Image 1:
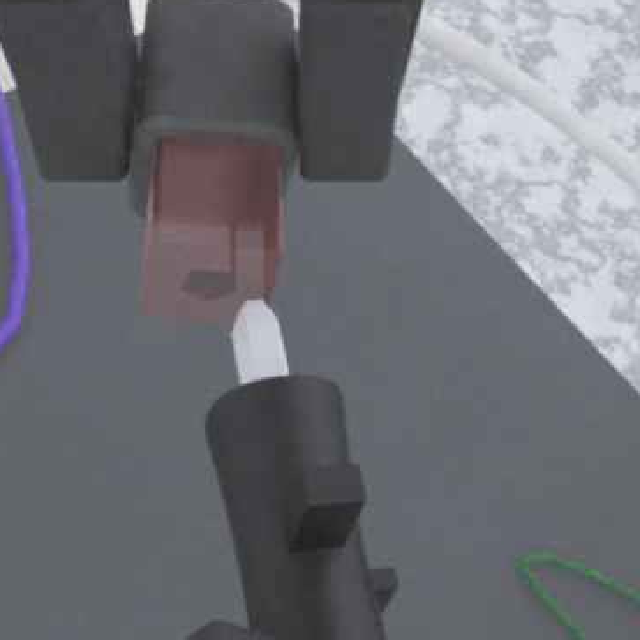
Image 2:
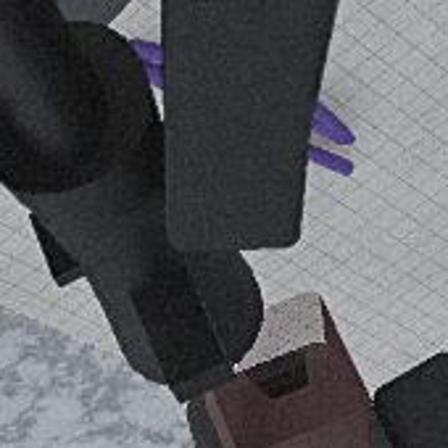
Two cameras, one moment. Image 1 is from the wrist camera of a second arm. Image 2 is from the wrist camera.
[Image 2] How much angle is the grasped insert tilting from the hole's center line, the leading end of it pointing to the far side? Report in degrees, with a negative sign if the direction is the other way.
1.8
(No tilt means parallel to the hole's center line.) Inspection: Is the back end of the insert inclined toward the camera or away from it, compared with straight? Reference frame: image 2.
The back end is inclined 1.8° toward the camera.
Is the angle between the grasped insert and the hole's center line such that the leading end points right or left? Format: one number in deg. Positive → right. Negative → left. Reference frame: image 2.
9.1
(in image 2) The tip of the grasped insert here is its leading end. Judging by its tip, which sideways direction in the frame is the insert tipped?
Right
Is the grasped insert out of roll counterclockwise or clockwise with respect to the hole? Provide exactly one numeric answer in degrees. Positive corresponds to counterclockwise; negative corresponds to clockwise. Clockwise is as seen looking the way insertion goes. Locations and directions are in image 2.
0.0
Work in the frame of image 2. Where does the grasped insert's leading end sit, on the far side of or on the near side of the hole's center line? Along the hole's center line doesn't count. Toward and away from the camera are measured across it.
far side
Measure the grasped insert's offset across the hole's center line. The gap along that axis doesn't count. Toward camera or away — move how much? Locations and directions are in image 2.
0.9 mm toward the camera.
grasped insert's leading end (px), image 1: (252, 306)
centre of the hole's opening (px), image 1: (208, 285)
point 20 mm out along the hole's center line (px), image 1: (201, 575)
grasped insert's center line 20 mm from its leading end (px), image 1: (308, 592)
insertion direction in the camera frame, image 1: [-0.02, -0.73, 0.68]
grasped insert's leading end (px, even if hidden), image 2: (221, 365)
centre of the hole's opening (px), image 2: (279, 370)
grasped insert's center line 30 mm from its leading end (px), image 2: (68, 120)
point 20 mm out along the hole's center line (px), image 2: (252, 198)
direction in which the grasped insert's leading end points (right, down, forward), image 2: [0.27, 0.50, 0.83]
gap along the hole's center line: 0.3 mm
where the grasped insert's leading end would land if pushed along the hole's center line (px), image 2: (221, 367)
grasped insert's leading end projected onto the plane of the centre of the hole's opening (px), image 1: (252, 302)
